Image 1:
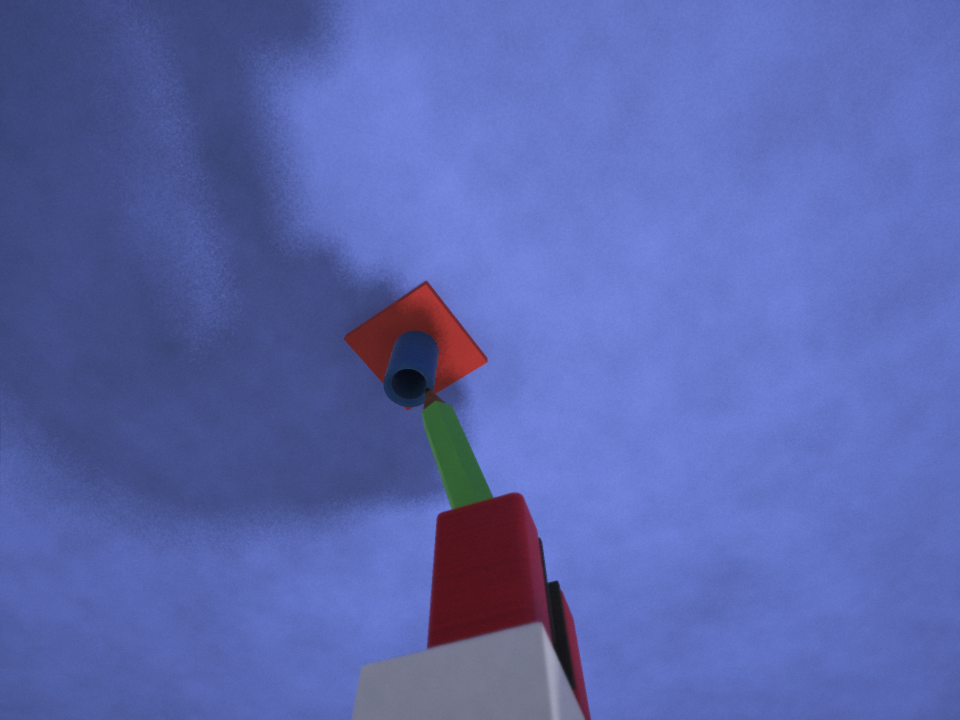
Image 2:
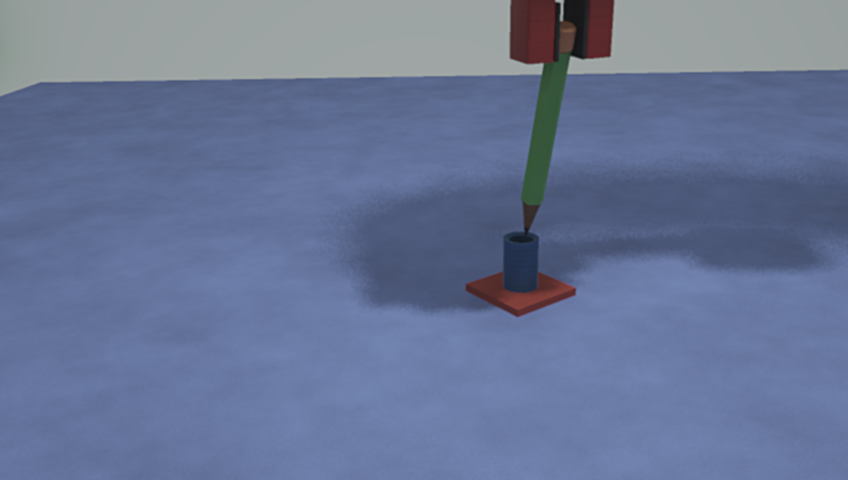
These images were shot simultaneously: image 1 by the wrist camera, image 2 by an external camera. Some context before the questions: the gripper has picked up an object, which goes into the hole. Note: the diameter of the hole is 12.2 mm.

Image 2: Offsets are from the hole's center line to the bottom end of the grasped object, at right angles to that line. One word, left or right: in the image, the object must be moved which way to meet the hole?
left
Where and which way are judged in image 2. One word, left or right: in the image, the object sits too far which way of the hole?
right
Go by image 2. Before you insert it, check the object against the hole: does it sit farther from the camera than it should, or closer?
Closer
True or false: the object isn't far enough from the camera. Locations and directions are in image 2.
True
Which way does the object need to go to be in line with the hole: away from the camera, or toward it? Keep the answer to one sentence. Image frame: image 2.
It needs to go away from the camera.
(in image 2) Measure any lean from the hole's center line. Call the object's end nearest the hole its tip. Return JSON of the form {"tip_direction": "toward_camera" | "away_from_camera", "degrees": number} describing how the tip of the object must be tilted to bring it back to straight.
{"tip_direction": "toward_camera", "degrees": 13.6}
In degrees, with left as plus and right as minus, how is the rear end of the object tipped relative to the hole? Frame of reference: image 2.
-7.4°
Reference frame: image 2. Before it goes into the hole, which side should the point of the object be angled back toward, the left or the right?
It should be angled back toward the right.
